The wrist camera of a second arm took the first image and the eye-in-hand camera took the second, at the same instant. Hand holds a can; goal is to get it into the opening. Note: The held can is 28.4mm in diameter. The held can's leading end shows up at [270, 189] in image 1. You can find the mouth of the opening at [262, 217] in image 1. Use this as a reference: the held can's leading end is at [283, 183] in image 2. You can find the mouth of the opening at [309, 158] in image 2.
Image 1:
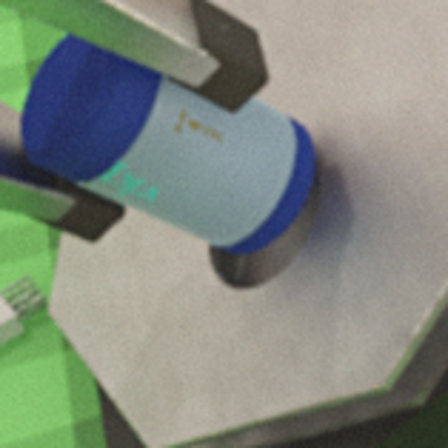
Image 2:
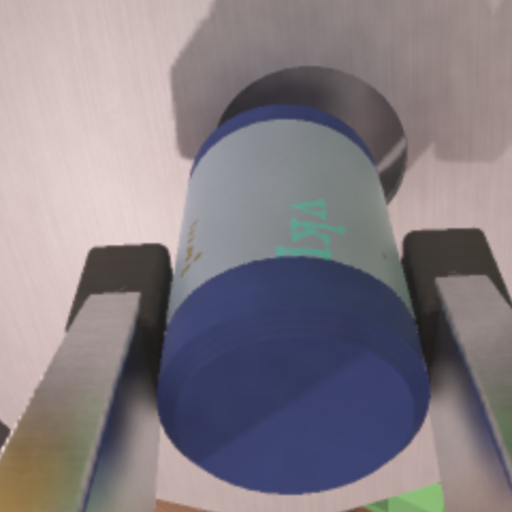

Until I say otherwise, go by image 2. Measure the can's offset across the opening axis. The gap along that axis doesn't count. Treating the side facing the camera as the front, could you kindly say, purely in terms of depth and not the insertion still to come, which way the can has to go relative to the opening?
Toward the front
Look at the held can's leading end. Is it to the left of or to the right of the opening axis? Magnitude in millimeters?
left, 4 mm
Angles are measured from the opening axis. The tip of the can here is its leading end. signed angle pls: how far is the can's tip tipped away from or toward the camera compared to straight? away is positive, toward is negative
-2°
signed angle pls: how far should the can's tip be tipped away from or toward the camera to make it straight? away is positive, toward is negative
+2°
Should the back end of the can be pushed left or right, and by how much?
Left, 3°
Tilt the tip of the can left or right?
Right
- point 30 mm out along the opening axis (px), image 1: [145, 155]
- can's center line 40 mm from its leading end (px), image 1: [101, 103]
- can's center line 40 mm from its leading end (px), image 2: [292, 371]
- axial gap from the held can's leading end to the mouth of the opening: 1 mm
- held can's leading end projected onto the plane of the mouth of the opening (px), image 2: [283, 180]
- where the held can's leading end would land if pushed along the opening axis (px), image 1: [274, 191]
